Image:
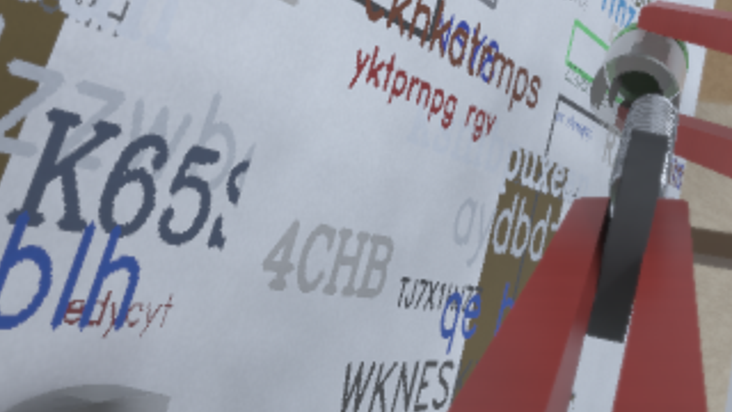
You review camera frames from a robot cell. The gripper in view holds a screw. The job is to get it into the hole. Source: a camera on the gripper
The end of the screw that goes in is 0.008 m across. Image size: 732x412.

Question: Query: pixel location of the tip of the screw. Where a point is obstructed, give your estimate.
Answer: [653, 116]

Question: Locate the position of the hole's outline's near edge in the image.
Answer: [642, 73]

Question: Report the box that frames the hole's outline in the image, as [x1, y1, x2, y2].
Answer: [607, 71, 661, 123]

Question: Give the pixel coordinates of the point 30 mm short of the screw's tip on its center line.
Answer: [628, 232]

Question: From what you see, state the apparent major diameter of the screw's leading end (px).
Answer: 50 px

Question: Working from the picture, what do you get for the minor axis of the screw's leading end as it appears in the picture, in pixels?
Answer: 44 px

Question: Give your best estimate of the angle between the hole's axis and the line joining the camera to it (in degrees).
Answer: 19°

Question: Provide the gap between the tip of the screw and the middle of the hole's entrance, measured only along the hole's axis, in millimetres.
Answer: 1 mm

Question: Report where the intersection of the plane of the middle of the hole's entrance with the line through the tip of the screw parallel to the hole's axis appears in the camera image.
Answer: [653, 114]

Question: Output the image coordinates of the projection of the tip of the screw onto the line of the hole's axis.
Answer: [634, 99]

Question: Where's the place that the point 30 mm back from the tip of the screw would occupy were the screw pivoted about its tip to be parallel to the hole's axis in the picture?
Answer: [630, 194]

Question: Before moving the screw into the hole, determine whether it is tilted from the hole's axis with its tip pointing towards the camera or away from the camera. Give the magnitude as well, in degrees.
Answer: towards, 10°

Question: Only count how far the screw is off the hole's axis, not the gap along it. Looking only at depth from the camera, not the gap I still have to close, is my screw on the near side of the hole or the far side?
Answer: It's on the far side.

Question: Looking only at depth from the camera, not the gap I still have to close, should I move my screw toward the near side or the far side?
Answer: Toward the near side.

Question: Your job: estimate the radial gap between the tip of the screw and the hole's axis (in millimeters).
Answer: 4 mm

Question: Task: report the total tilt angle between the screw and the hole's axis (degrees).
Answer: 10°
